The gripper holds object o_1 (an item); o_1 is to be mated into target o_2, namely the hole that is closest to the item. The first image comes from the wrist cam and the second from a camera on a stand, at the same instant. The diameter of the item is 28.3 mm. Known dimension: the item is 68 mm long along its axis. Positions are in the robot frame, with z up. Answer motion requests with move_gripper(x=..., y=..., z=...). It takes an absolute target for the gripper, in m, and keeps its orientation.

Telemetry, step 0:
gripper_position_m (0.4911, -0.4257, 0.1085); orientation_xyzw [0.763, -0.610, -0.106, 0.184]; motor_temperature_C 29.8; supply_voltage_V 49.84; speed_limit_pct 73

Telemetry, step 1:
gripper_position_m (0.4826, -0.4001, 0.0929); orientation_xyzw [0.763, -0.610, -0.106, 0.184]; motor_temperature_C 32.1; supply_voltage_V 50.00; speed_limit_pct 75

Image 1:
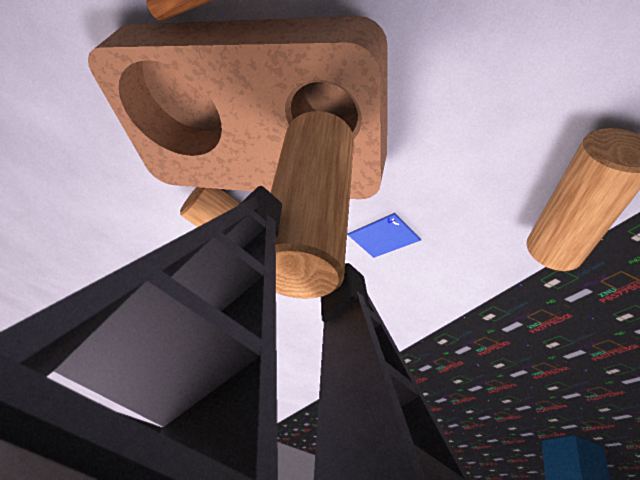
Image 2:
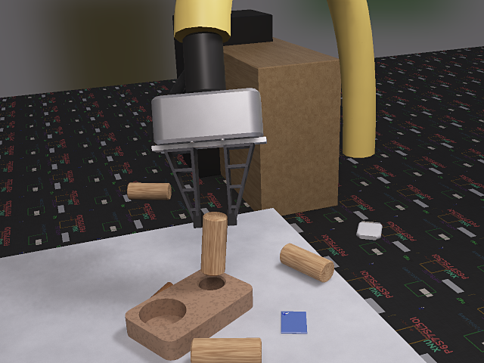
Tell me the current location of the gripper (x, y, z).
(0.4826, -0.4001, 0.0929)
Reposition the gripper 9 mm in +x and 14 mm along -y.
move_gripper(x=0.4916, y=-0.4141, z=0.0929)
